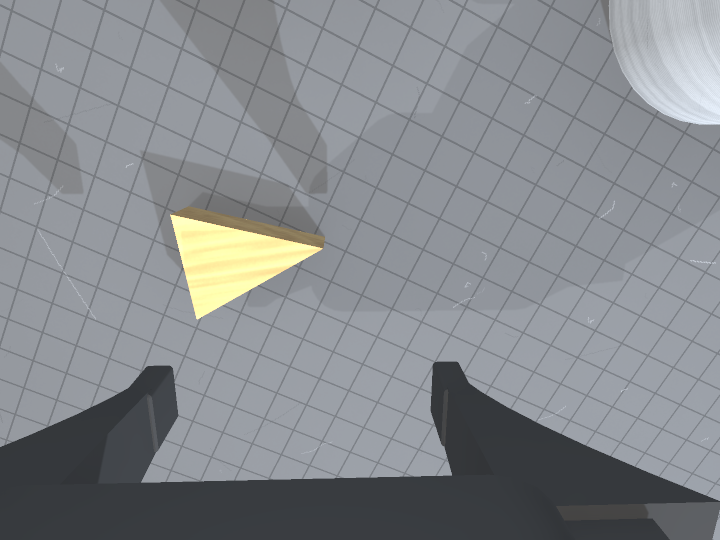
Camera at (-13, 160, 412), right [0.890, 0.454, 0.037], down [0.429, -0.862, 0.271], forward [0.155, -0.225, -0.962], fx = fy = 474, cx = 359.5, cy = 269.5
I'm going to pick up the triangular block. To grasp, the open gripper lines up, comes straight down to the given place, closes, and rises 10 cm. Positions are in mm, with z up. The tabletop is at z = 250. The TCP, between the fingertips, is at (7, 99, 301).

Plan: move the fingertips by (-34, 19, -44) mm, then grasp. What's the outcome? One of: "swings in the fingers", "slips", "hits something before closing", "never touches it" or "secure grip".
secure grip

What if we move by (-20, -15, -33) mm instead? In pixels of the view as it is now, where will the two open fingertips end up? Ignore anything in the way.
(133, 353) and (337, 350)

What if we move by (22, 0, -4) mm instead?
(256, 415) and (496, 410)

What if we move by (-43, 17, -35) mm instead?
(100, 233) and (316, 232)

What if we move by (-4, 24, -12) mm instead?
(211, 292) and (453, 289)
